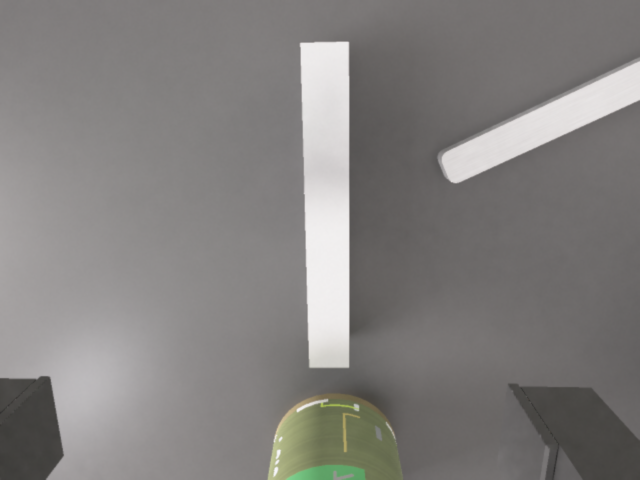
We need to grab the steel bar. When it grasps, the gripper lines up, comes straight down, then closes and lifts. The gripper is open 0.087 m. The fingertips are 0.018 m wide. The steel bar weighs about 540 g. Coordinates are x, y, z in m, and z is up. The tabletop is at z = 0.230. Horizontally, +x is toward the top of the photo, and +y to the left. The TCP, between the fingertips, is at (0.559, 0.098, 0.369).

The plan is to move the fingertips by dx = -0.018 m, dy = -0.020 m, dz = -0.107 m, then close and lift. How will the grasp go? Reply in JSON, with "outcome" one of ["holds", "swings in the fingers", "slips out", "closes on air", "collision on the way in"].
{"outcome": "closes on air"}
